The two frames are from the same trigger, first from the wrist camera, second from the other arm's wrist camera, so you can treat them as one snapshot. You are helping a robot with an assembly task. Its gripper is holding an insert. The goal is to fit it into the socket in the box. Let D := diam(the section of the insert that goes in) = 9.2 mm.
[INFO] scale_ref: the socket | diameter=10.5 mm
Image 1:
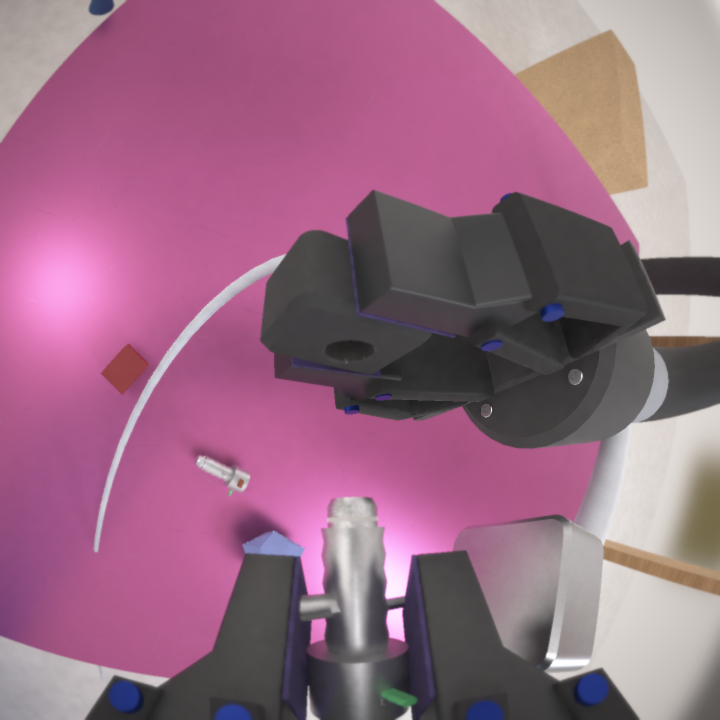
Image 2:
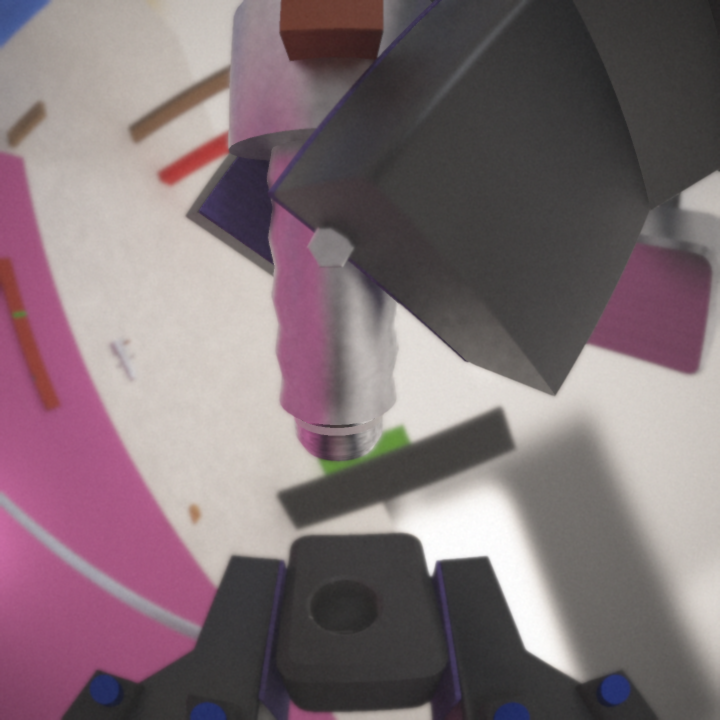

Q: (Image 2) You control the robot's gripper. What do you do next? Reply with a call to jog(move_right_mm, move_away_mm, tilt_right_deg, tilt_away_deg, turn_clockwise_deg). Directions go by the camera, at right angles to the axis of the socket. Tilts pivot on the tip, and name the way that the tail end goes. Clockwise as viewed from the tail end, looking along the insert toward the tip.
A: jog(-0.2, -0.1, 0, 1, 0)
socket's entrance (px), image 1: (349, 352)
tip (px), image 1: (351, 498)
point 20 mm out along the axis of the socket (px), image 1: (351, 448)
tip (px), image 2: (339, 440)
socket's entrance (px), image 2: (344, 604)
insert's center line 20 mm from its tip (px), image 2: (335, 243)
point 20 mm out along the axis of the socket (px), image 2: (340, 509)
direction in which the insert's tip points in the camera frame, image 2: [0.00, 0.93, 0.36]
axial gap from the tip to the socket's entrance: 30 mm
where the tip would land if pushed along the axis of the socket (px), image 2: (346, 603)
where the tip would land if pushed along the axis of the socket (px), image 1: (349, 352)
